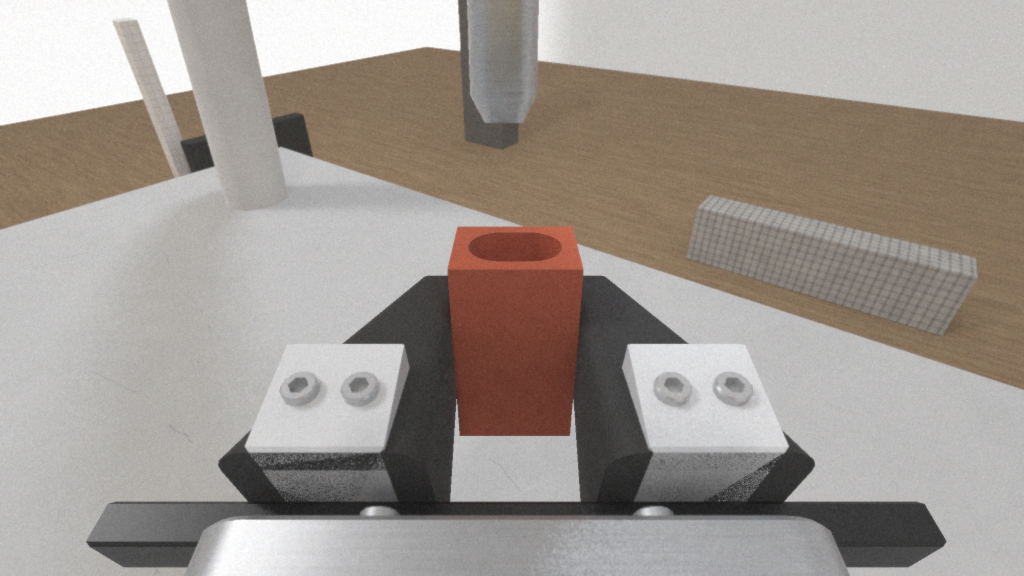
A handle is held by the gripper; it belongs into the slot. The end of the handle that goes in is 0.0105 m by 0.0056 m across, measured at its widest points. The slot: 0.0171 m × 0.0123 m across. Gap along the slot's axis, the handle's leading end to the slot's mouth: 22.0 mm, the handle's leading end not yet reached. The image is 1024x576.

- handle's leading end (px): [503, 121]
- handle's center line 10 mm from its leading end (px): [503, 52]
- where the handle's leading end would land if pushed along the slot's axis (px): [504, 246]
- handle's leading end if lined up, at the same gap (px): [515, 121]
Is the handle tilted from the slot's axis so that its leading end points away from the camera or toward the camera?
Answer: toward
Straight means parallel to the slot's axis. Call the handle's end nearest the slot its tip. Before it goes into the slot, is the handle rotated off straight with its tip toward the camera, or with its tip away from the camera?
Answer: It's rotated with its tip toward the camera.
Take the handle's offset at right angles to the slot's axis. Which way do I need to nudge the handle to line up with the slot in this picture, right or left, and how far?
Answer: Right, 1.9 mm
